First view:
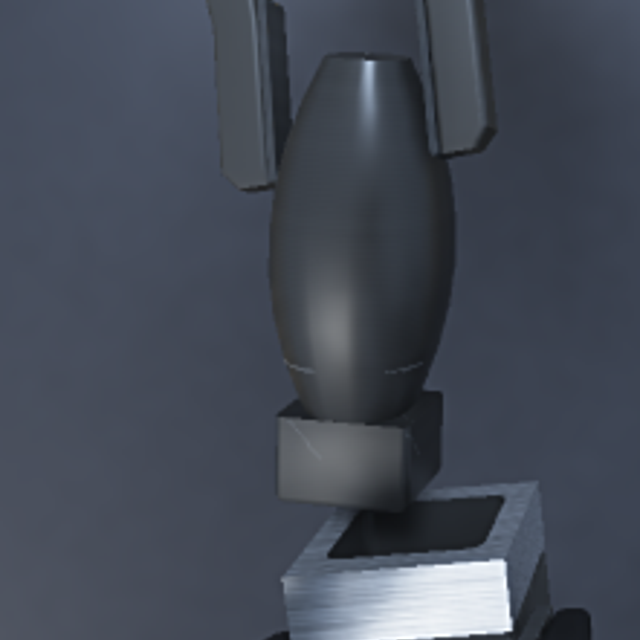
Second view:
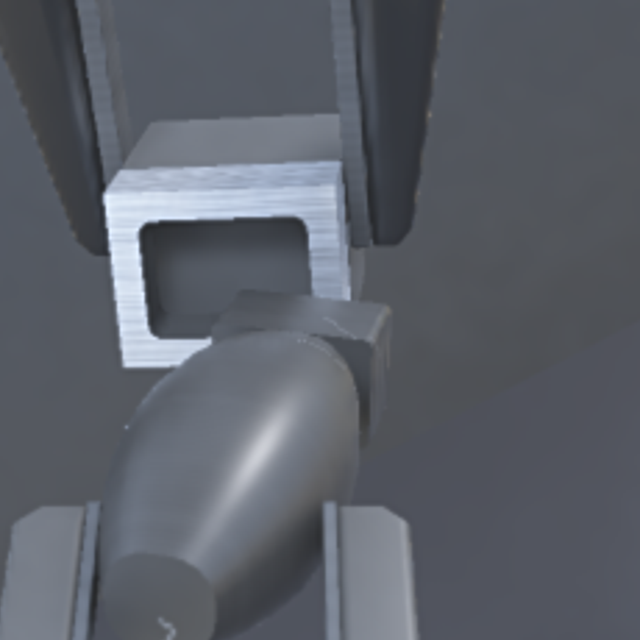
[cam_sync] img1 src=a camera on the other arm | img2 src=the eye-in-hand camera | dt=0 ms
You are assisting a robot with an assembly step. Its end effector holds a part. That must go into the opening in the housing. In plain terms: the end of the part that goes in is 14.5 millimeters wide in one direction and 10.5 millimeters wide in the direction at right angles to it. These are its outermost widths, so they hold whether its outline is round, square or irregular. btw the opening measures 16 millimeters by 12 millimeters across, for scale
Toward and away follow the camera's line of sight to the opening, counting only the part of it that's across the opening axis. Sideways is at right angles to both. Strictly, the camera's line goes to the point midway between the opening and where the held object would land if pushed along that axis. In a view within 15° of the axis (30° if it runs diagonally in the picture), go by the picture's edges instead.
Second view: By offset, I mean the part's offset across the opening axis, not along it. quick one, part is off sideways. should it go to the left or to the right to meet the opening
to the left

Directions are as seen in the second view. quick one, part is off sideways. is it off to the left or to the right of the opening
to the right

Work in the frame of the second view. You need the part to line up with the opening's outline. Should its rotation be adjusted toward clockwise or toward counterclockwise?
It should be adjusted toward counterclockwise.

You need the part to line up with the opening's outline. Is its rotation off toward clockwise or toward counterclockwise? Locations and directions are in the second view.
It's off toward clockwise.

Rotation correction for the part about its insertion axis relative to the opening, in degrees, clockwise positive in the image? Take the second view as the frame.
-5

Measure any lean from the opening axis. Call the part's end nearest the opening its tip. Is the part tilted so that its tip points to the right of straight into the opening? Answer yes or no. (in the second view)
yes

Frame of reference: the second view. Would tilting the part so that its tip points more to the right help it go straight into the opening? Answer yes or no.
no

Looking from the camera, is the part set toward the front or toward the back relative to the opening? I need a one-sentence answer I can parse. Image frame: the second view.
It is set toward the back.
